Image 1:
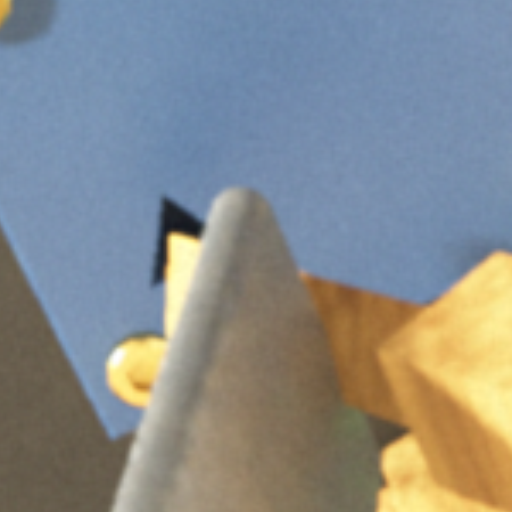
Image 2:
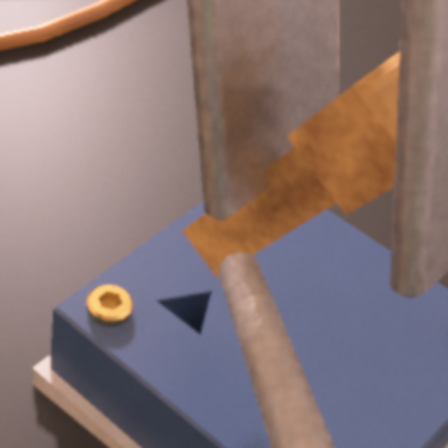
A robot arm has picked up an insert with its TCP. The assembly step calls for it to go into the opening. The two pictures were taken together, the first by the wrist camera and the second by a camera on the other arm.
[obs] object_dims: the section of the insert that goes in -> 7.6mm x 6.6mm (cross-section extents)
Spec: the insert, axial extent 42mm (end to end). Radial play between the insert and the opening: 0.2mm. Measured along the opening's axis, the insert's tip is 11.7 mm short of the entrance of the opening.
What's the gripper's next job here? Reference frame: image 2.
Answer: Swing the insert's tail end 23° to the left and 17° away from the viewer, pivoting on its tip. Move the insert 0.9 mm to the left and 1.4 mm toward the viewer. Then slide it straight in.
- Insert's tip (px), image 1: (194, 284)
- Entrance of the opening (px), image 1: (186, 244)
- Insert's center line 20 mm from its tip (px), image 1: (362, 338)
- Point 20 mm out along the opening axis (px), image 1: (216, 352)
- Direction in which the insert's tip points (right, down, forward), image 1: [-0.67, -0.05, 0.74]
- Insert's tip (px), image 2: (210, 245)
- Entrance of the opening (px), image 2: (189, 308)
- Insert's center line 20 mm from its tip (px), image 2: (293, 188)
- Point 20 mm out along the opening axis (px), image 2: (210, 206)
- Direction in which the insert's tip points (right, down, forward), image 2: [-0.38, 0.33, 0.86]
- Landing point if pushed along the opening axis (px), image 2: (197, 302)
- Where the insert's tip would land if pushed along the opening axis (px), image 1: (179, 227)
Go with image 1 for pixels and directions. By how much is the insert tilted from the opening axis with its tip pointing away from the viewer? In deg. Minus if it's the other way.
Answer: 4
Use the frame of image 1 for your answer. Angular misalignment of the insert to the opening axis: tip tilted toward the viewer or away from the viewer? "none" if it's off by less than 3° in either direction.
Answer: Away
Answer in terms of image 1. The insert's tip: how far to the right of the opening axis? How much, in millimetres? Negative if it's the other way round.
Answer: -0.2
